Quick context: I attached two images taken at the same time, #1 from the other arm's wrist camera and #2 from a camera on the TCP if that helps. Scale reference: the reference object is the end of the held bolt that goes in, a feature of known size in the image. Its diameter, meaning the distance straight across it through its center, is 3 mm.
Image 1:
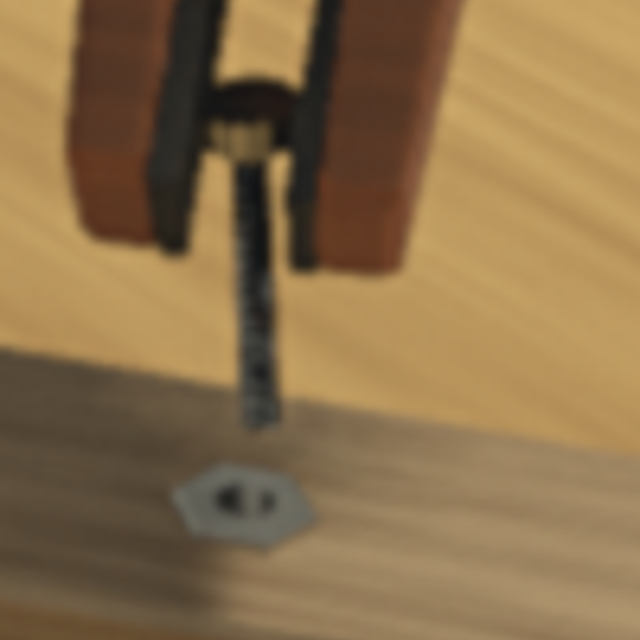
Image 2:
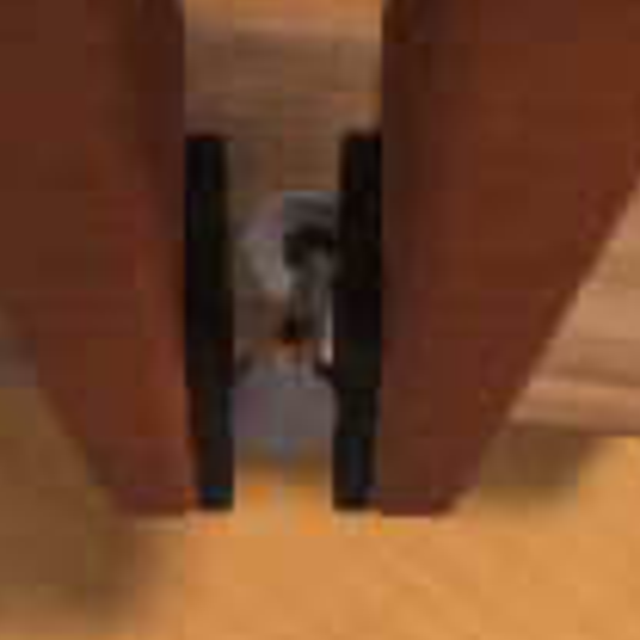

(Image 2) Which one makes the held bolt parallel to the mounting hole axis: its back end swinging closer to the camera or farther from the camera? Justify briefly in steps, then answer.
Tip at (318, 272)
20 mm back along its center line: (289, 377)
If it were straight, that would be at (322, 361)
The difference has a component of 15.0 px farther from the camera
At about 14.09 px/mm, that's 15.0 / 14.09 = 1.1 mm
Its back end leans asin(1.1 / 20) = 3° that way, so its tip points closer to the camera
=> Closer
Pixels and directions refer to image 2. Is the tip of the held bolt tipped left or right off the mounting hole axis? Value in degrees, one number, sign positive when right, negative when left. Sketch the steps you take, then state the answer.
Tip at (318, 272)
20 mm back along its center line: (289, 377)
If it were straight, that would be at (322, 361)
The difference has a component of 33.8 px left
At about 15.61 px/mm, that's 33.8 / 15.61 = 2.2 mm
Its back end leans asin(2.2 / 20) = 6° that way, so its tip points right
=> 6
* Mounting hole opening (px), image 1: (245, 500)
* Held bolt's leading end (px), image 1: (260, 421)
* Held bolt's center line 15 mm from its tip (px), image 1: (253, 235)
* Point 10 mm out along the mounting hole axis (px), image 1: (256, 378)
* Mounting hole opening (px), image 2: (309, 249)
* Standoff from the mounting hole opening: 6.5 mm
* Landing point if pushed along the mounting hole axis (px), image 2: (316, 247)
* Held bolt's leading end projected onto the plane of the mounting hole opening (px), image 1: (253, 500)
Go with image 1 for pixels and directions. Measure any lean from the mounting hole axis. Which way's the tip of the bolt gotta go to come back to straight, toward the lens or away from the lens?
Toward
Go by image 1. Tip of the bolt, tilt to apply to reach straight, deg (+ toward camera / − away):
3°
